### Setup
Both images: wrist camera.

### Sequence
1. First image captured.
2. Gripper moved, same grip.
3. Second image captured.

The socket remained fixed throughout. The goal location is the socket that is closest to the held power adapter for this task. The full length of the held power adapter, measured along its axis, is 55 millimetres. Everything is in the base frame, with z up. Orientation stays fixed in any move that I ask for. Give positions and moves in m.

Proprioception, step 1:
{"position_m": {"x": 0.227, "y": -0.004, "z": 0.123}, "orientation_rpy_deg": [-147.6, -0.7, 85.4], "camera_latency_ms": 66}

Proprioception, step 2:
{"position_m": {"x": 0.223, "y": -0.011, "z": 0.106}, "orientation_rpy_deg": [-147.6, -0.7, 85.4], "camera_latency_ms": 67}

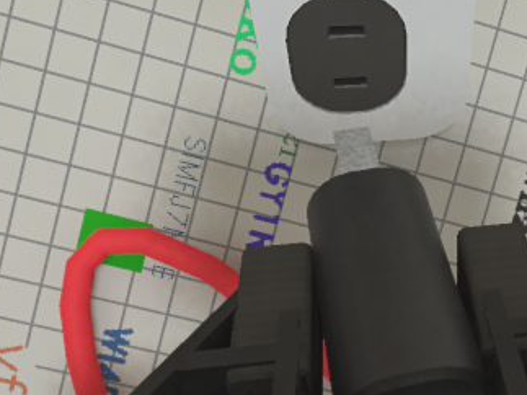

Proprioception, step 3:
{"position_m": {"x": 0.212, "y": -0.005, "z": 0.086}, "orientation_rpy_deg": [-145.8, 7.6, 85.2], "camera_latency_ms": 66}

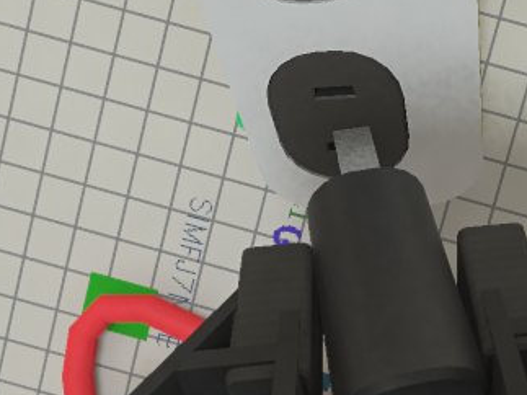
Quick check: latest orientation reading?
[-145.8, 7.6, 85.2]
